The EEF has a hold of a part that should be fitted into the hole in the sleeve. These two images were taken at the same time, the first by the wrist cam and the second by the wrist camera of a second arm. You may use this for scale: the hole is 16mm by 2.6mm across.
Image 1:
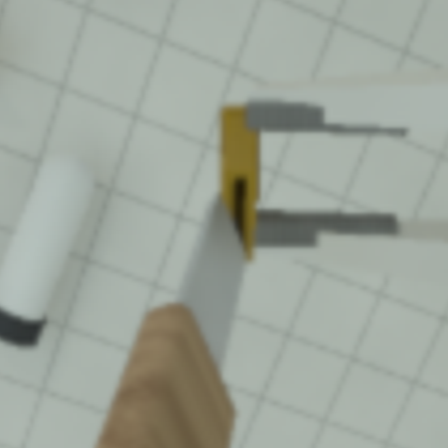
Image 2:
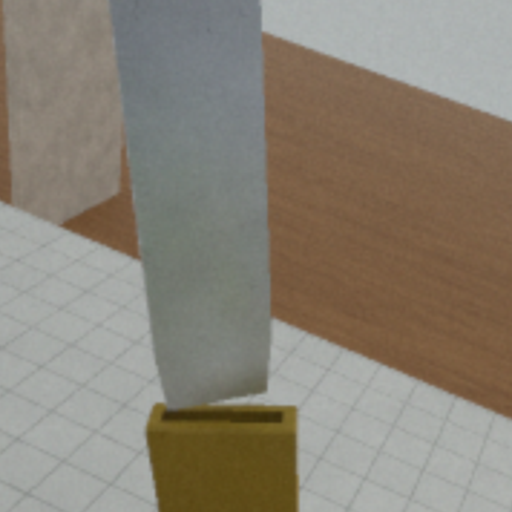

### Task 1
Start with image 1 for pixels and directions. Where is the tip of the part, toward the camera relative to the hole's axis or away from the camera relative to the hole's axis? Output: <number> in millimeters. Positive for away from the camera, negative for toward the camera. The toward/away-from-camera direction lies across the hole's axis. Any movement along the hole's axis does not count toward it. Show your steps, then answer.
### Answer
Image 1: tip at [230, 223], hole at [239, 217]
Image 2: tip at [217, 400], hole at [222, 416]
Let g be the gap along the axis, d the offset away from image 1's camera, and s the offset to the right in image 1
s ≈ -1.8 mm
In image 1 it looks 1.2 mm out along the axis: 0.35 g + 0.94 d + 0.01 s = 1.2
In image 2 it looks 2.2 mm out along the axis: 0.81 g + 0.1 d - 0.58 s = 2.2
Solving: g = 1.3 mm, d = 0.8 mm
Answer: 0.8
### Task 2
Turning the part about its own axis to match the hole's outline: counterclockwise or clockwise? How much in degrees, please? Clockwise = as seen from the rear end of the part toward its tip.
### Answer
23° clockwise
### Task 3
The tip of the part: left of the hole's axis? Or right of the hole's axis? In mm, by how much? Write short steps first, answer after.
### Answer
Tip at [230, 223], hole at [239, 217]
Gap along the axis ≈ 1.3 mm
Pushed straight in, it lands at [230, 220]
Its miss has a component of 8.8 px left
Scale that way ≈ 5.0 px/mm
Offset = 8.8 / 5.0 = 1.8 mm
Answer: 1.8 mm left
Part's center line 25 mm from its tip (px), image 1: [216, 273]
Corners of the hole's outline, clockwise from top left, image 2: [163, 409], [283, 411], [282, 422], [160, 421]
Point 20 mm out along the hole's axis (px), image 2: [209, 275]
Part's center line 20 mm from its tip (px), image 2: [205, 252]
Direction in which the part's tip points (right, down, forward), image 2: [0.00, 0.84, 0.55]
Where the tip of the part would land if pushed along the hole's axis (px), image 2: [218, 408]
